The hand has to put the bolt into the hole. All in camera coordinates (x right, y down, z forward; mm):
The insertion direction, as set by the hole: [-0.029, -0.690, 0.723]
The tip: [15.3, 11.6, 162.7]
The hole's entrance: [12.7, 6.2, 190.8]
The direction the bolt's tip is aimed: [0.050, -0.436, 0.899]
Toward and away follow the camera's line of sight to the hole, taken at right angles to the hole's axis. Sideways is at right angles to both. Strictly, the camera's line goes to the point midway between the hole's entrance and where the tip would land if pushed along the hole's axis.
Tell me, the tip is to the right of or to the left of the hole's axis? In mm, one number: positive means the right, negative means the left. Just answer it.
4.0
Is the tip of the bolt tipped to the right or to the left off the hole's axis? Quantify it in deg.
Right, 2.0°
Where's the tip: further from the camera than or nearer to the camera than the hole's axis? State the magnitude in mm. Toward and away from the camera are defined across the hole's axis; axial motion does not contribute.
Nearer, 15.1 mm
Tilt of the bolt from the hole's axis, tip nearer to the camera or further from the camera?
Further
